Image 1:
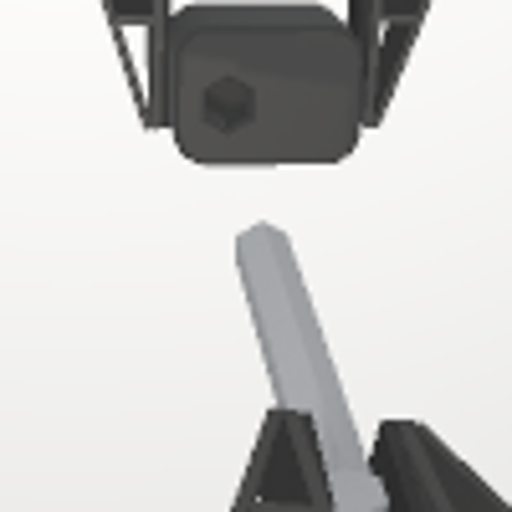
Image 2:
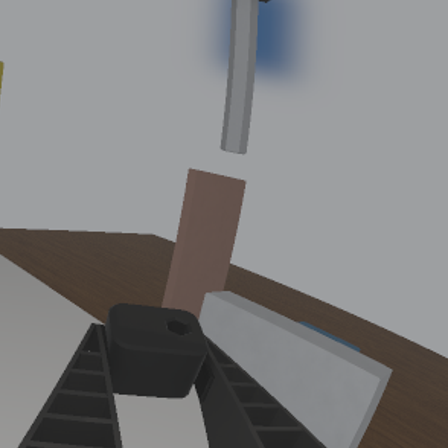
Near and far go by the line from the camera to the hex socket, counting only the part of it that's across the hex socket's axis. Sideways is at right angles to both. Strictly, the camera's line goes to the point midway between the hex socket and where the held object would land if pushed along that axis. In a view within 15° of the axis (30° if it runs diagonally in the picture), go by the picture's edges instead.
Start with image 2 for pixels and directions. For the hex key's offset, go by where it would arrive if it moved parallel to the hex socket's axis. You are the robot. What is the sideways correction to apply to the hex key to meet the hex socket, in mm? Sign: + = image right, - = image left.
-1.2 mm

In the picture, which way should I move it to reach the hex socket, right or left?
left

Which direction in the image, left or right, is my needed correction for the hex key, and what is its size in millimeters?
Left, 1.2 mm

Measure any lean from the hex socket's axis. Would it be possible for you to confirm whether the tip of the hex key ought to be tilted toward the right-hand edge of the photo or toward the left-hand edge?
It ought to be tilted toward the left-hand edge.

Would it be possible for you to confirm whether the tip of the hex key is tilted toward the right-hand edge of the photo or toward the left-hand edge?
It is tilted toward the right-hand edge.

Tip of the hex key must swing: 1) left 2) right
1

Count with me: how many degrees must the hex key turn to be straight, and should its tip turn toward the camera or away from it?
7 degrees, away from the camera.

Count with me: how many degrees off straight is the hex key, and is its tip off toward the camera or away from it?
7 degrees, toward the camera.

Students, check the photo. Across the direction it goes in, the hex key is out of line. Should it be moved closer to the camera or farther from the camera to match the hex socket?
Closer

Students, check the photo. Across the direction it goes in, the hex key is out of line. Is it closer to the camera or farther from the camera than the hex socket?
Farther
